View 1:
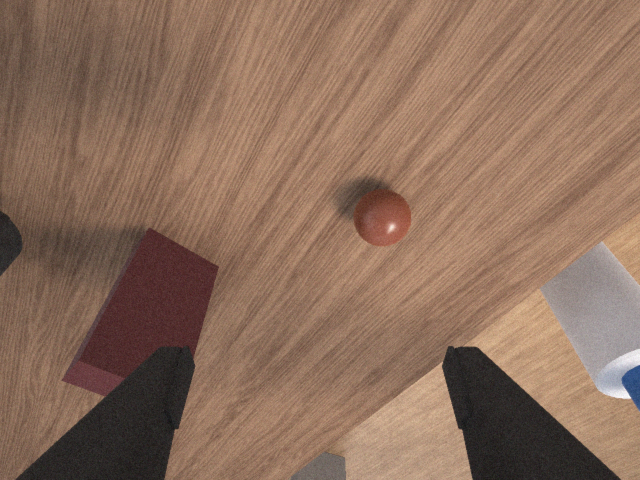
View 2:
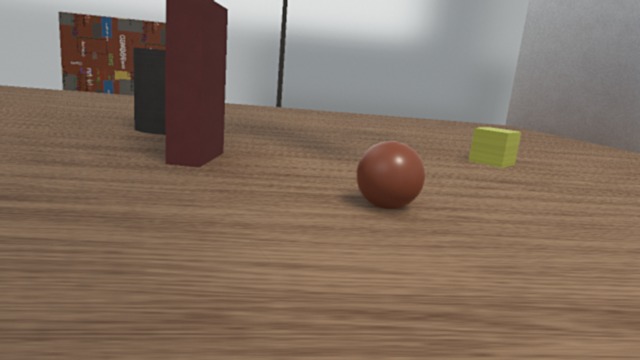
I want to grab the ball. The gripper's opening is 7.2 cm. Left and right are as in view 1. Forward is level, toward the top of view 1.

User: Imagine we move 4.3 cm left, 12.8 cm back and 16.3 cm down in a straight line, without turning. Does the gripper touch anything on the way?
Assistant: Yes
